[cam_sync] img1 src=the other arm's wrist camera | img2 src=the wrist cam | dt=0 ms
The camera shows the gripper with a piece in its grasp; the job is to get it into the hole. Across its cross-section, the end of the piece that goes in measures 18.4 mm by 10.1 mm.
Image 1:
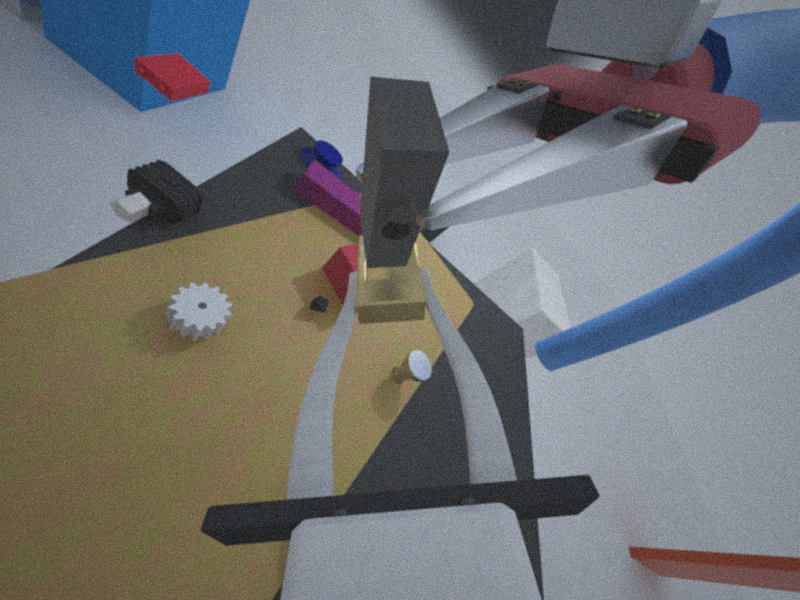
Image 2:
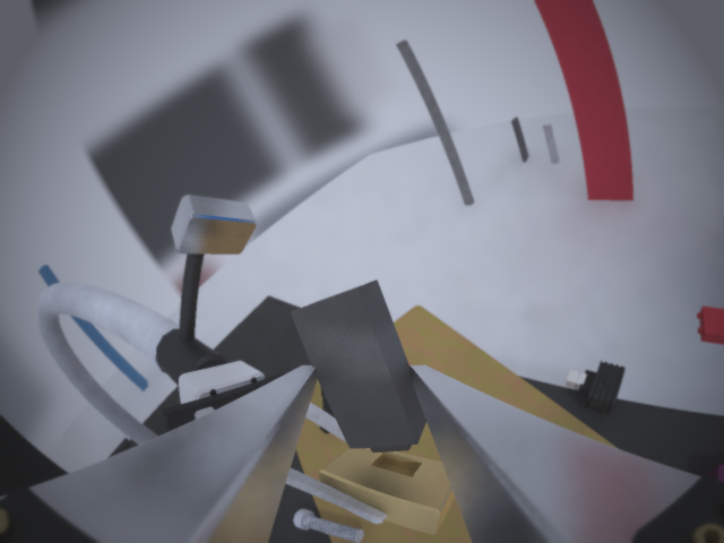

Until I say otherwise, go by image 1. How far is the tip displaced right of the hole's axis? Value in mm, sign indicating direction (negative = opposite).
3.0
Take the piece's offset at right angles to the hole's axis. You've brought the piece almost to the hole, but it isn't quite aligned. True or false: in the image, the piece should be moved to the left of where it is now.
True
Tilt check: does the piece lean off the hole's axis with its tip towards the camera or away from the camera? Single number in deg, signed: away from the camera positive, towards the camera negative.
19
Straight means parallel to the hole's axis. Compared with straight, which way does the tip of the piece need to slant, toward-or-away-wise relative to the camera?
Toward the camera
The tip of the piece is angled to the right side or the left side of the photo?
It is angled to the left side.
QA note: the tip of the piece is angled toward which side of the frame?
Left
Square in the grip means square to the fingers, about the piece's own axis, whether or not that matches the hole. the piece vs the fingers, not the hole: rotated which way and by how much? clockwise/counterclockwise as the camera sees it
clockwise, 26°
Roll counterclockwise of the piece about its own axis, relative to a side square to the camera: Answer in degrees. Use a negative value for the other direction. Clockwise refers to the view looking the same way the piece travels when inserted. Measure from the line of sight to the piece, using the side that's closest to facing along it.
17
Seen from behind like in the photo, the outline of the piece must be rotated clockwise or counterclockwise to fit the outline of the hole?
clockwise
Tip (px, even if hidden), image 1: (381, 247)
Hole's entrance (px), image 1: (377, 265)
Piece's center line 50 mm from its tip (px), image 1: (396, 172)
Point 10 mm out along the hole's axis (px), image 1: (375, 251)
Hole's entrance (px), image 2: (396, 463)
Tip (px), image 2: (394, 445)
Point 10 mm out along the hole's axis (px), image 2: (397, 447)
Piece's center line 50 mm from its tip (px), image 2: (354, 348)
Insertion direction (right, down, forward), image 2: [0.00, 1.00, 0.00]
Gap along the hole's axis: 12.7 mm
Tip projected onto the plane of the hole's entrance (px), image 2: (393, 466)
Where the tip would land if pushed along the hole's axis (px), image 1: (382, 265)
